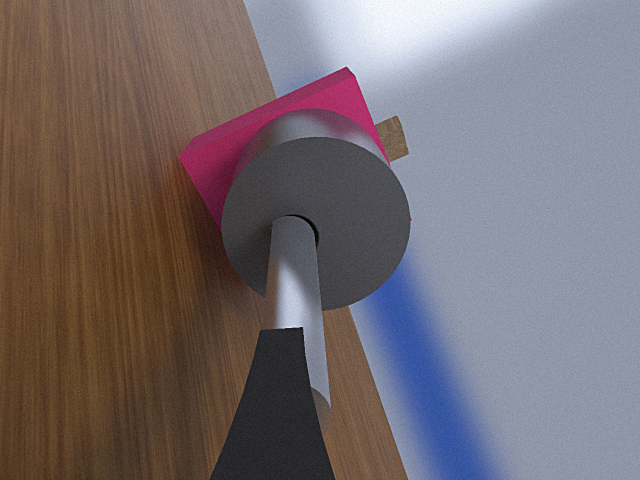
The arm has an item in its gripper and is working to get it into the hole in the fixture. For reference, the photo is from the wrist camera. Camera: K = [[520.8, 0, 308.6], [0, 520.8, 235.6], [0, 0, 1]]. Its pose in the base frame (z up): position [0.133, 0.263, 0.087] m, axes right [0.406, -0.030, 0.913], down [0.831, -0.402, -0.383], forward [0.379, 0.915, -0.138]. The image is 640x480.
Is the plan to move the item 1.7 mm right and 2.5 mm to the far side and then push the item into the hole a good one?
No. Roll the item 21° counterclockwise, as seen from its rear end. Then make that move, and push it straight in.
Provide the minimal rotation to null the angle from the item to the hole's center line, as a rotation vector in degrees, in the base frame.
[0, 0, 0]
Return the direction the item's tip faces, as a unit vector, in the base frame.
[0.01, 1.00, 0.00]
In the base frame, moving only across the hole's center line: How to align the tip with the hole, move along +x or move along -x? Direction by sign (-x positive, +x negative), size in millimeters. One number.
-3.0
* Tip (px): [289, 239]
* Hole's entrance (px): [293, 238]
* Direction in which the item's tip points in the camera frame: [-0.03, -0.40, 0.92]
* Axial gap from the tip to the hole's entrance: 6.7 mm
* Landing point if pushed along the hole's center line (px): [289, 233]
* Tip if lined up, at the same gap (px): [293, 244]
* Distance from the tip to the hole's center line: 3.0 mm
